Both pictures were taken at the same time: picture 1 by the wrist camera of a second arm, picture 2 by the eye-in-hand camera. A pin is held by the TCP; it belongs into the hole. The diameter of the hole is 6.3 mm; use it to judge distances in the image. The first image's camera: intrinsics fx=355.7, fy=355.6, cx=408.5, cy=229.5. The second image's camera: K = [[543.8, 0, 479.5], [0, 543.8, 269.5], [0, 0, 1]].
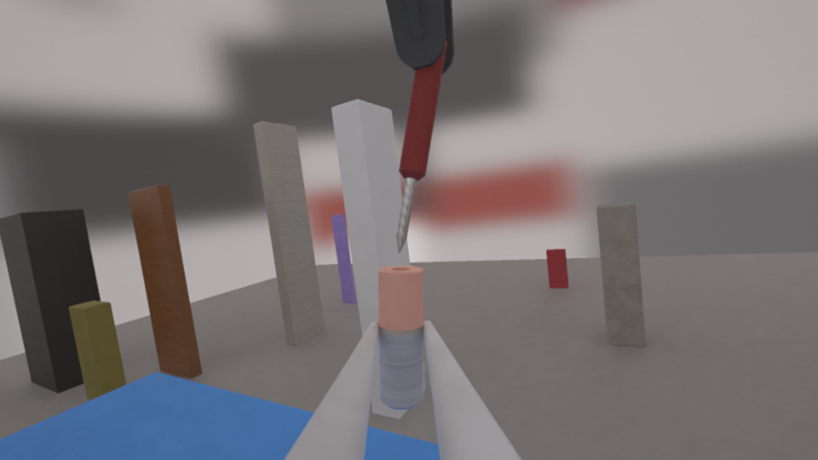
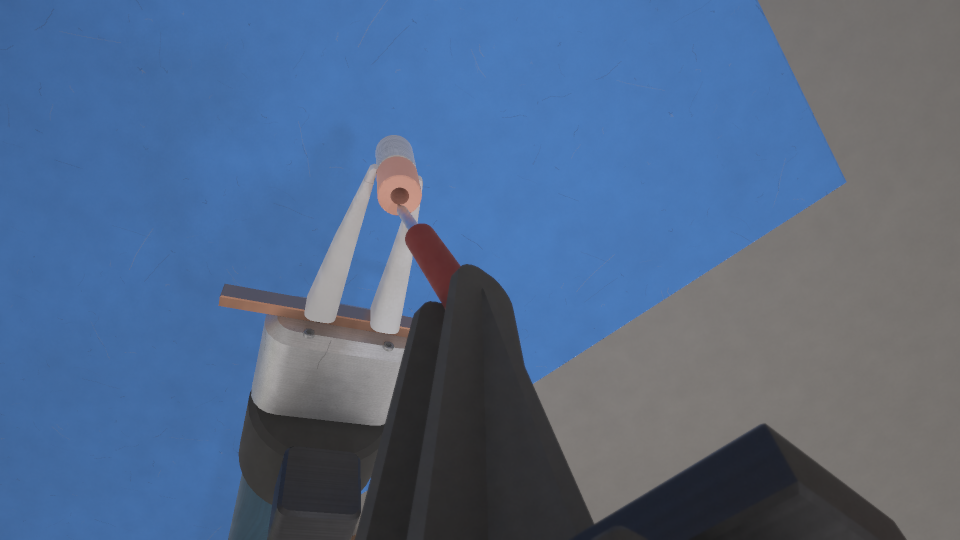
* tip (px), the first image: (399, 253)
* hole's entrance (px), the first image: (400, 268)
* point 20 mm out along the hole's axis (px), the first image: (400, 209)
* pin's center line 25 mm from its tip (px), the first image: (411, 179)
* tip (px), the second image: (398, 205)
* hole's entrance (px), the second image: (399, 196)
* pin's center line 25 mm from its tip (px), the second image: (418, 235)
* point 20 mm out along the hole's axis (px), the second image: (403, 222)
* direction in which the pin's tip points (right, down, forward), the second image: [-0.36, -0.45, 0.81]
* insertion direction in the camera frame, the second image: [-0.18, -0.52, 0.84]
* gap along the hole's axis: 5 mm
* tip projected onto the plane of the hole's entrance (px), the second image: (397, 198)
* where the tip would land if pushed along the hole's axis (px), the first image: (399, 269)
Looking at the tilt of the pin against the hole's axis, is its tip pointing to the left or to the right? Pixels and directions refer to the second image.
left
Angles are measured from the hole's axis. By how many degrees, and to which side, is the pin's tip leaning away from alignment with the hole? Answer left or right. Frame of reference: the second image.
11 degrees, left
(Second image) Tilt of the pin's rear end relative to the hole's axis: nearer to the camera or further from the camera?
nearer
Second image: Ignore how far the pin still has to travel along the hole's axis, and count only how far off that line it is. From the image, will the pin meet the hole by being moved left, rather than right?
No
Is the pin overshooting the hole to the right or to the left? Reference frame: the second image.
left
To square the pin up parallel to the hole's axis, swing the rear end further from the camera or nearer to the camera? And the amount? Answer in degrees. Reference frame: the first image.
nearer, 6°
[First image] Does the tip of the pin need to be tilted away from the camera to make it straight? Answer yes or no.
yes
